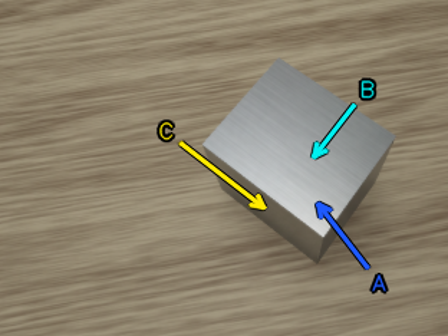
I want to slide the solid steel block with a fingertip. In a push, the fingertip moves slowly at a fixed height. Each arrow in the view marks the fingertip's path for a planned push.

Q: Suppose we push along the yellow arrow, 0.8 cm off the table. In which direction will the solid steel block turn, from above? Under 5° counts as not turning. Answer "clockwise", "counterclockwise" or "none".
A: counterclockwise
